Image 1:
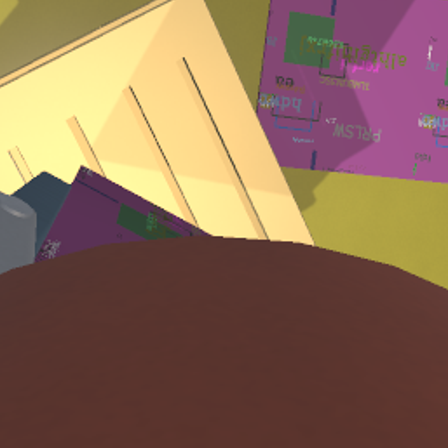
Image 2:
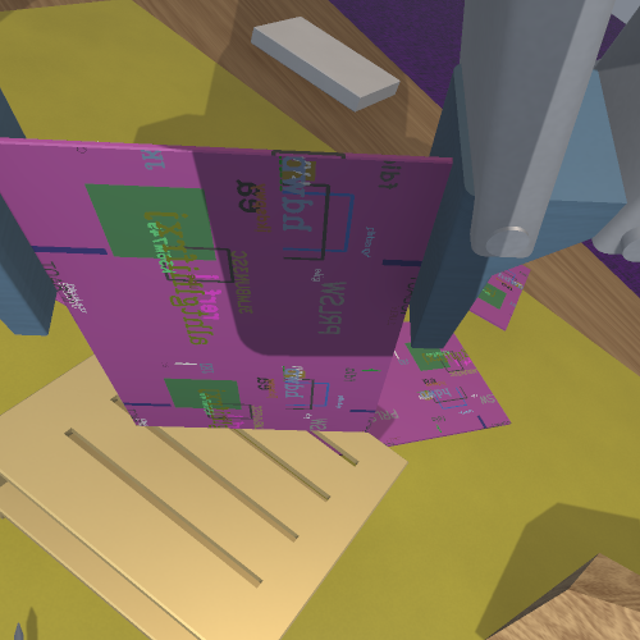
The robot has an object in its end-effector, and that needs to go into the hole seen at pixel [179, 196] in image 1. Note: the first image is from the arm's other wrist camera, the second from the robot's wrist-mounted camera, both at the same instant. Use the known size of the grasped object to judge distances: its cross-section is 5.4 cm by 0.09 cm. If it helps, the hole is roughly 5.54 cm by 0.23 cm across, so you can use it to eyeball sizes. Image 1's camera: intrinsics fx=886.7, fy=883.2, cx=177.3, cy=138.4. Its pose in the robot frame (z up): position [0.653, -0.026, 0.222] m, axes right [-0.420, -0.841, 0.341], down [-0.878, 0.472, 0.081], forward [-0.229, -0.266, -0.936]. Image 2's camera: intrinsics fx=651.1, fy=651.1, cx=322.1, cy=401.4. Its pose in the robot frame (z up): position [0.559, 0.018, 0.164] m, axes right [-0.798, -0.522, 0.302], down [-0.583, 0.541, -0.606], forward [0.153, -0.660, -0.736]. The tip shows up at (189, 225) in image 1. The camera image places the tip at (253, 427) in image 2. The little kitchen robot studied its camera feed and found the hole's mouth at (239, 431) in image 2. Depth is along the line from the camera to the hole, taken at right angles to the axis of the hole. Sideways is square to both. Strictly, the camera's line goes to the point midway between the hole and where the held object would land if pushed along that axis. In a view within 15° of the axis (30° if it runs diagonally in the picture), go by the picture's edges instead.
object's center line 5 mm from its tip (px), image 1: (189, 231)
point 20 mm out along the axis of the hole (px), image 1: (212, 209)
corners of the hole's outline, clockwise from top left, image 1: (121, 90), (130, 85), (232, 294), (224, 299)
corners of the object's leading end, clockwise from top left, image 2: (142, 422), (362, 428), (362, 432), (142, 426)
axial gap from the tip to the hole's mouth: 8.9 mm
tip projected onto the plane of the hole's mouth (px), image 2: (245, 448)
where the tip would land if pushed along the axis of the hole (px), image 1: (176, 218)
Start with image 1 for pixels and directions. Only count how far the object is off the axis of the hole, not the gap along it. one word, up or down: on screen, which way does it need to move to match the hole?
up
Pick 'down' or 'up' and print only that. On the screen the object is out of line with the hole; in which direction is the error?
down
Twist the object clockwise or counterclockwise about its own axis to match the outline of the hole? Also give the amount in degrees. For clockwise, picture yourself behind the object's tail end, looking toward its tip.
clockwise, 35 degrees
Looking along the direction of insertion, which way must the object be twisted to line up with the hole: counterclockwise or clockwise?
clockwise
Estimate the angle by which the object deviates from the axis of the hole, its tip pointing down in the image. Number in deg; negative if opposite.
-15
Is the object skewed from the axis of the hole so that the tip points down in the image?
no
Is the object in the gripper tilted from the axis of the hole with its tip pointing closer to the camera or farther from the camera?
farther
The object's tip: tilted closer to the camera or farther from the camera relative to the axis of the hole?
farther
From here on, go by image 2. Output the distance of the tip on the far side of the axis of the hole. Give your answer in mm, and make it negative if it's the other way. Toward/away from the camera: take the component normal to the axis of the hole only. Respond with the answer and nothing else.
-4.3
